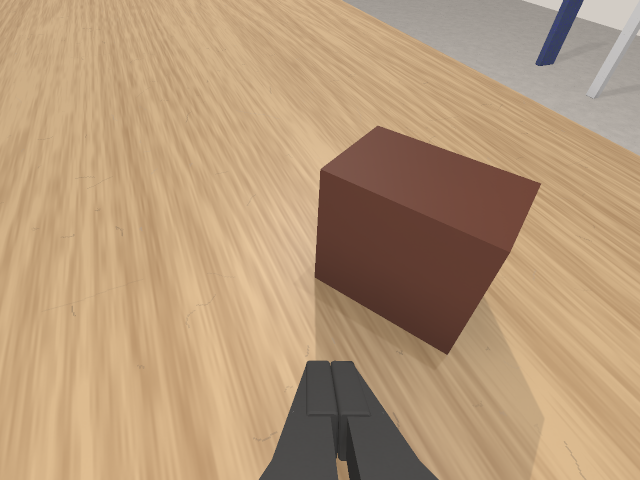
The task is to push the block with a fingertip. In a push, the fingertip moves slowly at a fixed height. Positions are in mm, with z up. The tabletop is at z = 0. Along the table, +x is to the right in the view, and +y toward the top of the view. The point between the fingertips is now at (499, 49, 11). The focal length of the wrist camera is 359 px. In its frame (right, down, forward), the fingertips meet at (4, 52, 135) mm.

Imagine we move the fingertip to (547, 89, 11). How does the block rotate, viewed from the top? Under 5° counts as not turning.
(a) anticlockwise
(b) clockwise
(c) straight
a

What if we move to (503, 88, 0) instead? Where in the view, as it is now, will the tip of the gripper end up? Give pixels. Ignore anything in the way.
(334, 308)

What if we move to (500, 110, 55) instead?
(336, 186)
